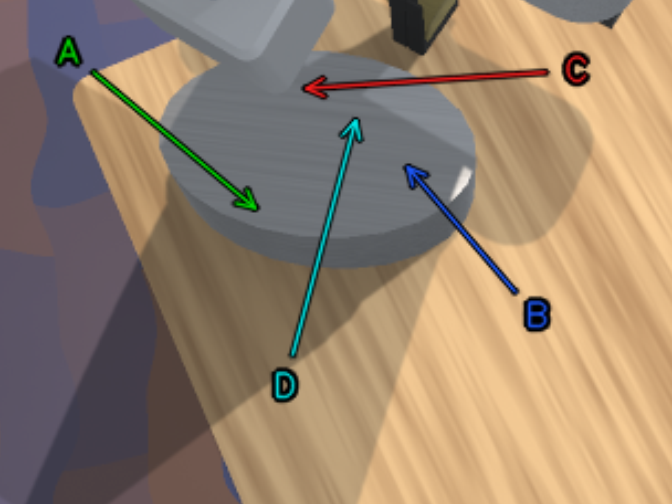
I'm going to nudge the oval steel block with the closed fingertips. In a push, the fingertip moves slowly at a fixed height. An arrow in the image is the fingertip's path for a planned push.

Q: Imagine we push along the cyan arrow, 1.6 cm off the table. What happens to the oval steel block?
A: It slides, and turns counterclockwise by about 25° (seen from above).
